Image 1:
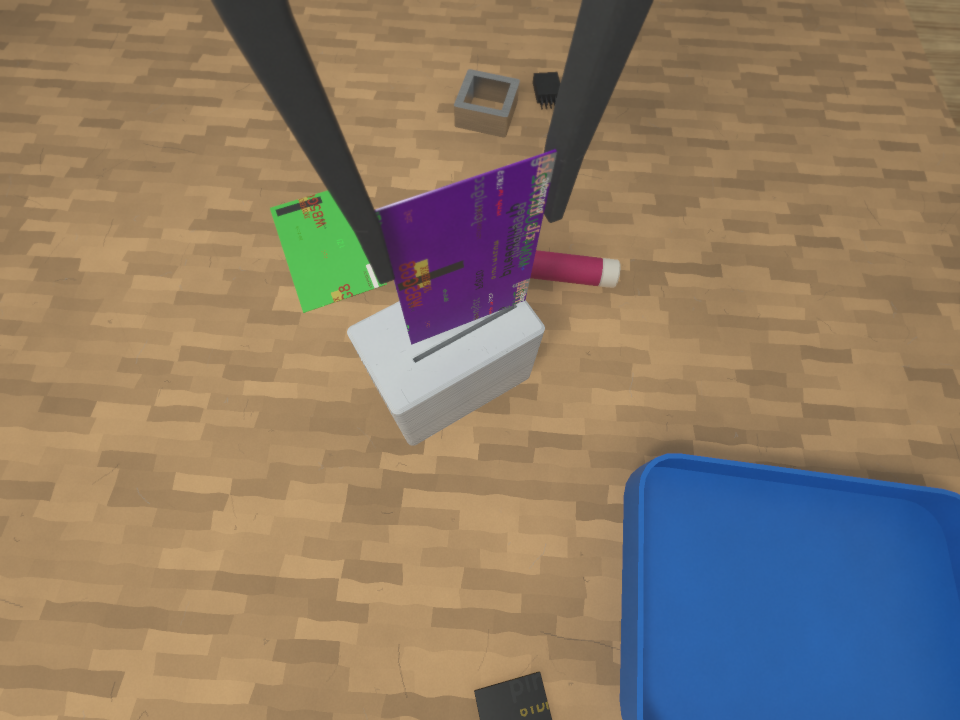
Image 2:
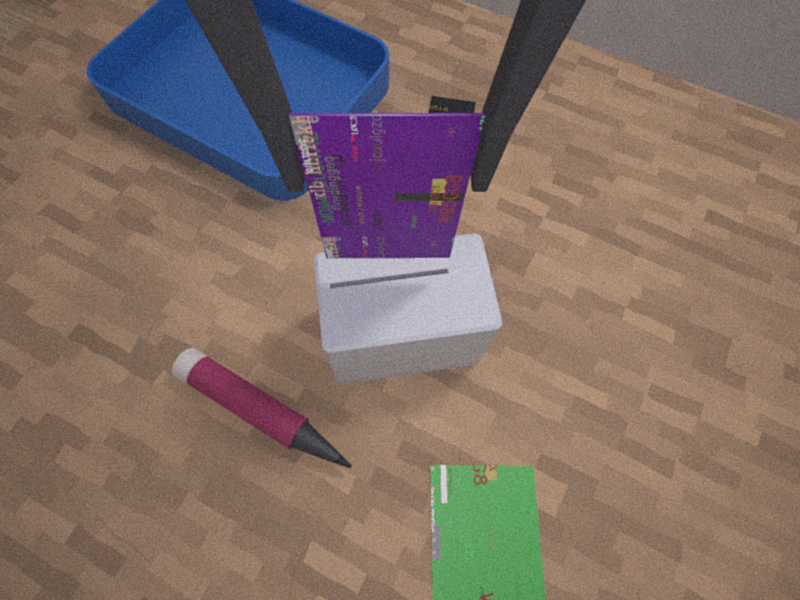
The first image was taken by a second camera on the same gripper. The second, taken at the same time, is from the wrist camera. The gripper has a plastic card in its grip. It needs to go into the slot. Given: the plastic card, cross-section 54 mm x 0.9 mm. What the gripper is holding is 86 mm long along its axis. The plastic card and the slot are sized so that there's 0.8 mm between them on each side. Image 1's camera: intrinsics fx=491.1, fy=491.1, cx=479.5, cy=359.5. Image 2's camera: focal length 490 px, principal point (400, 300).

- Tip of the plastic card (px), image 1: (469, 321)
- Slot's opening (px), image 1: (466, 331)
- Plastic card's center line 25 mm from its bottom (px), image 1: (469, 292)
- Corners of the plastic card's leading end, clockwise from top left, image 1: (413, 342), (521, 300), (522, 301), (414, 343)
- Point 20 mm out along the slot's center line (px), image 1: (465, 311)
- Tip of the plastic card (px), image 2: (388, 257)
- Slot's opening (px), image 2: (389, 277)
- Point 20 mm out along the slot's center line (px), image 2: (389, 257)
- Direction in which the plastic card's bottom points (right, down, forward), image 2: [-0.02, 0.38, 0.92]
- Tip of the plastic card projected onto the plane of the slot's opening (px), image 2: (388, 272)
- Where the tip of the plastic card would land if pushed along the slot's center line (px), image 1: (469, 336)

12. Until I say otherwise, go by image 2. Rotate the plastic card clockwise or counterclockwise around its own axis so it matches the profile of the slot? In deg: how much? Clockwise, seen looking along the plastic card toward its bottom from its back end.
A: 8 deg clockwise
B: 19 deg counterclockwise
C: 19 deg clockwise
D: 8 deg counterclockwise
D

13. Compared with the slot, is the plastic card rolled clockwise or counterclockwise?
Clockwise

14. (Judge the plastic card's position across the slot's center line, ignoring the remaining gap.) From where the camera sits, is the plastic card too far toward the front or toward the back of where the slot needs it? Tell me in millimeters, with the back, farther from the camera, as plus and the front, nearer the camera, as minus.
+2.7 mm
